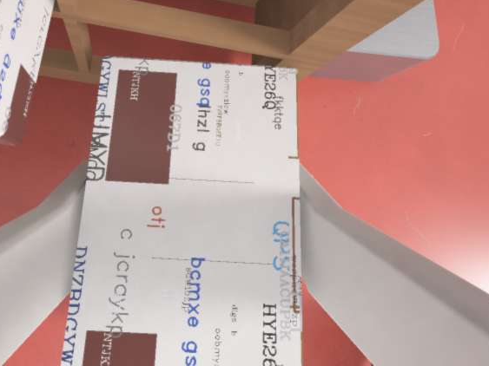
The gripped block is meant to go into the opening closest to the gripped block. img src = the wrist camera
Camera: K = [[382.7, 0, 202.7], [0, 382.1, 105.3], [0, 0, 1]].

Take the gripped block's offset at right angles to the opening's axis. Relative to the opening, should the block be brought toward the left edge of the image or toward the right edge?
It should be brought toward the left edge.
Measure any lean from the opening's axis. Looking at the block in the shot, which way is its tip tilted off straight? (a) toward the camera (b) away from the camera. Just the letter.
b
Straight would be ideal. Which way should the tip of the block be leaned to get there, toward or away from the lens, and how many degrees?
Toward the lens, 2°
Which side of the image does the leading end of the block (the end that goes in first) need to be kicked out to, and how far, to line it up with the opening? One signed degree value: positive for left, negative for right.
-3°
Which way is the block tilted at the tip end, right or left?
Left
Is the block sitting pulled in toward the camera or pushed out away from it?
Pushed out away from the camera, 1.8 mm.
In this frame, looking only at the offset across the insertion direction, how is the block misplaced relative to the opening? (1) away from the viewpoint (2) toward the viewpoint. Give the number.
1
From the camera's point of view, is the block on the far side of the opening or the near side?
The far side
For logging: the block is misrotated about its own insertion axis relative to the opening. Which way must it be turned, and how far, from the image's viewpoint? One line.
clockwise 10 degrees
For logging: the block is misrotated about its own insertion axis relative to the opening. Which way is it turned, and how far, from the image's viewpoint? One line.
counterclockwise 10 degrees
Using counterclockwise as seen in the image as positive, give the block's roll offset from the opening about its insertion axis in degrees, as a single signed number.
10
